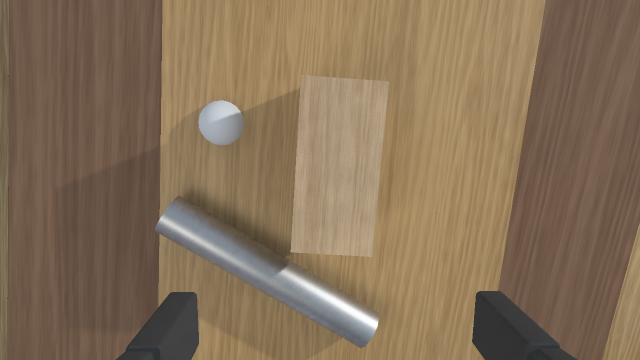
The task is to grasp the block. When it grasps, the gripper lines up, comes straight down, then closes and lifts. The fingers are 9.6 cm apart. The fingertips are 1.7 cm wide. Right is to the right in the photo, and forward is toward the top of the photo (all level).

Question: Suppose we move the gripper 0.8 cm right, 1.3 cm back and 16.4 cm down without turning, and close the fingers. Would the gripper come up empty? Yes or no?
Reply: No

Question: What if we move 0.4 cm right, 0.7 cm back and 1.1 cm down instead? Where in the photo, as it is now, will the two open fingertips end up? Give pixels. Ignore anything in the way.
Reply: (219, 321) and (471, 320)

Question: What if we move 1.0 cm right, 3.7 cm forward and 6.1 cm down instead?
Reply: (251, 182) and (445, 183)

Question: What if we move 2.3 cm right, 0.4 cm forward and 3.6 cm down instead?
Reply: (274, 266) and (490, 266)
